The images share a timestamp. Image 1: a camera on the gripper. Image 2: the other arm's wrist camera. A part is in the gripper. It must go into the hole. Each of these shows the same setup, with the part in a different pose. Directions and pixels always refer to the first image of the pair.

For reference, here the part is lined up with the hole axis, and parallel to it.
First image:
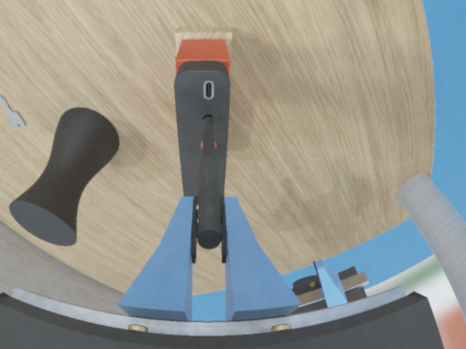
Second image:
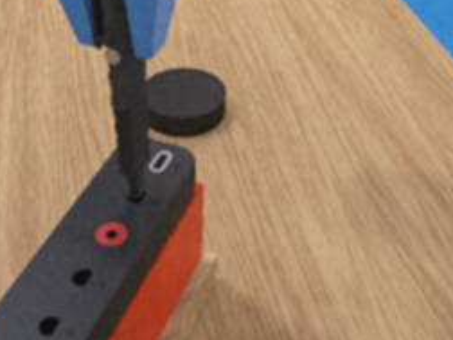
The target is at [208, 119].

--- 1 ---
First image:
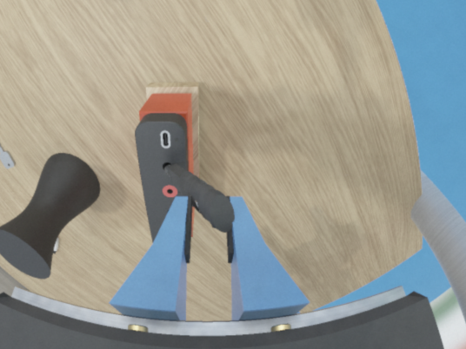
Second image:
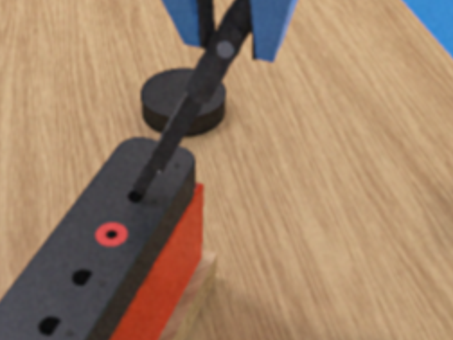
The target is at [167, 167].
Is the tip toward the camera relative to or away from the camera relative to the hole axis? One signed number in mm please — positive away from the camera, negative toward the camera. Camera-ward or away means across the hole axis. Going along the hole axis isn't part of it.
-0.6
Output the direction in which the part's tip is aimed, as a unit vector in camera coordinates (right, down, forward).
[-0.38, -0.01, 0.93]

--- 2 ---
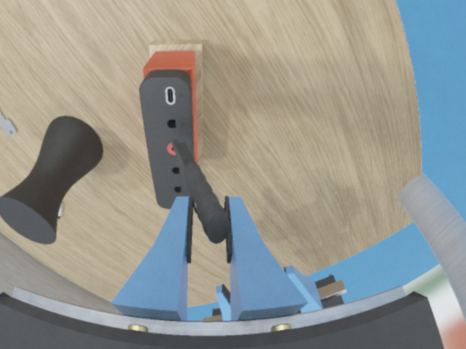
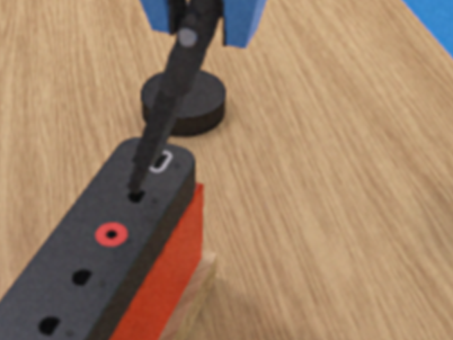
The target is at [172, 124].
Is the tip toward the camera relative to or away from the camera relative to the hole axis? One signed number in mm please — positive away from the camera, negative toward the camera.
5.8
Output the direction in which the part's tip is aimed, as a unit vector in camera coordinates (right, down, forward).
[-0.29, -0.30, 0.91]

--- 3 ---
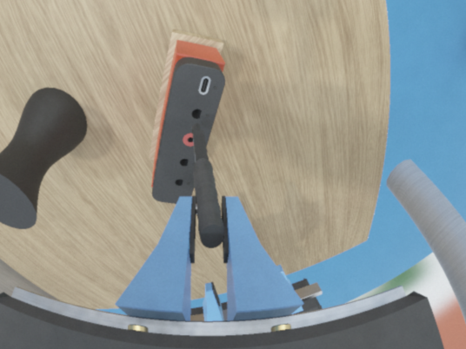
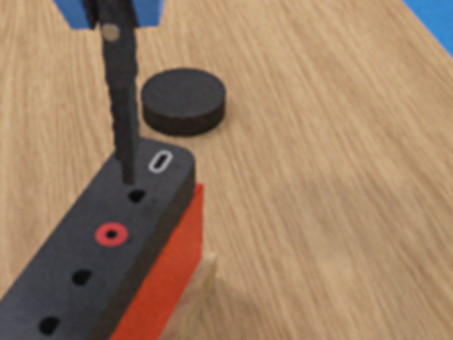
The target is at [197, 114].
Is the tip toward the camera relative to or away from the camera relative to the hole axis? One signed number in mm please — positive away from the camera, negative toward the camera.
3.1
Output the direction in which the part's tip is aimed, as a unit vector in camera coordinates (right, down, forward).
[-0.10, -0.47, 0.87]
